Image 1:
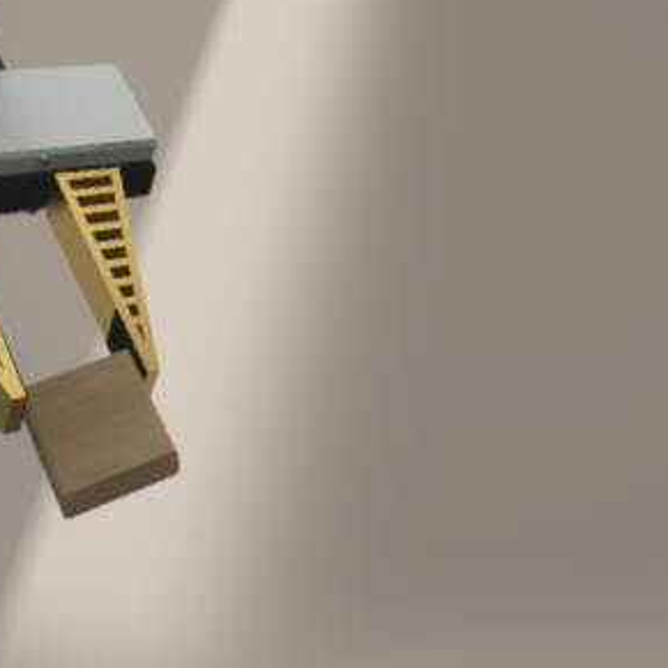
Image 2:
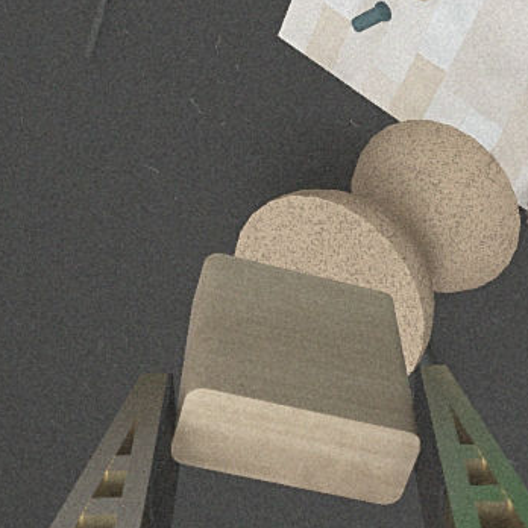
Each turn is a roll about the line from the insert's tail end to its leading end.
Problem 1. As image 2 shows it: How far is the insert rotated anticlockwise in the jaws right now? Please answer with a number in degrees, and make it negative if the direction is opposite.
-17
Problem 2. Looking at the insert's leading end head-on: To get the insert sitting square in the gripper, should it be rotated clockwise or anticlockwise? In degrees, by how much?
17° clockwise
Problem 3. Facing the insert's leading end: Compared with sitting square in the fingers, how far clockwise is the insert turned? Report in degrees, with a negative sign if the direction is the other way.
-17
